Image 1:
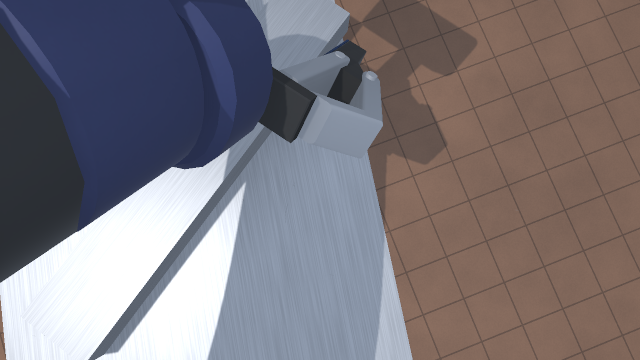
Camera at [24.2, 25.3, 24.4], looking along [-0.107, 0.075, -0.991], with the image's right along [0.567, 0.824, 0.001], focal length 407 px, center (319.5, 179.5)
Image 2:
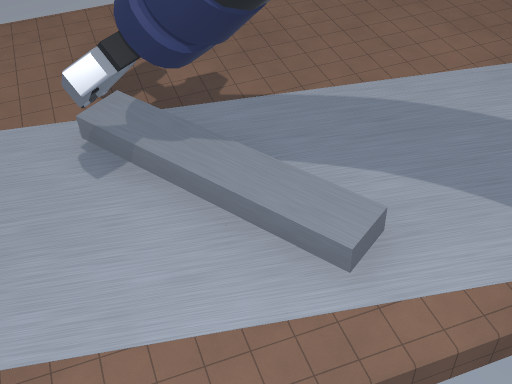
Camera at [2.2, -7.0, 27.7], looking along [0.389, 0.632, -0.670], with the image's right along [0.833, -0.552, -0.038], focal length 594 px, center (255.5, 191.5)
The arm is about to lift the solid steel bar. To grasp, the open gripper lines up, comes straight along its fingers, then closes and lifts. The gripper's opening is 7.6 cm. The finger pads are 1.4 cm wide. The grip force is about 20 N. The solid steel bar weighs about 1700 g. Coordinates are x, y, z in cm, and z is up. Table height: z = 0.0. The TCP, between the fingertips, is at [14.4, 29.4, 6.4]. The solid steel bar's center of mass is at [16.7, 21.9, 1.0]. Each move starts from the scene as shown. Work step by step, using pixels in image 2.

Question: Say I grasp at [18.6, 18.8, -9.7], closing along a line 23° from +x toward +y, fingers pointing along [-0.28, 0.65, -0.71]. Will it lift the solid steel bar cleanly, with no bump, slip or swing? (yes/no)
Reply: Open fingertips: [239, 315] and [291, 252]
Their height above the table: -9.7 cm
Way in: a finger hits the table at [435, 207].
Answer: no

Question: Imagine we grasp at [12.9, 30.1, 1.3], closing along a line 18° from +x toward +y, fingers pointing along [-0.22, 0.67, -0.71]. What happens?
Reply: Open fingertips: [78, 154] and [153, 105]
Their height above the table: 1.3 cm
Way in: clear.
The fingers overlap it by 1.8 cm from their tips.
Width at the pads: 4.4 cm
Once gripped, the pads press on it about 5° from head-on.
Weight: about 1700 g
Center of mass: [216, 168]
That's more twist than the pads can resist.
Answer: It swings in the fingers, since they grip too far from its center of mass.
